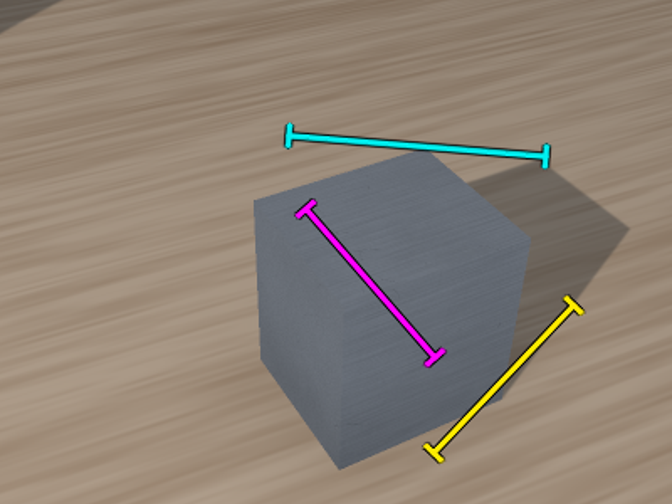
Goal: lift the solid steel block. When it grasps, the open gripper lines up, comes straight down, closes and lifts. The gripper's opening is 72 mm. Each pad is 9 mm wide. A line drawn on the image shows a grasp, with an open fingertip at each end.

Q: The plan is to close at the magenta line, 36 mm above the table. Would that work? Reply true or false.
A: true
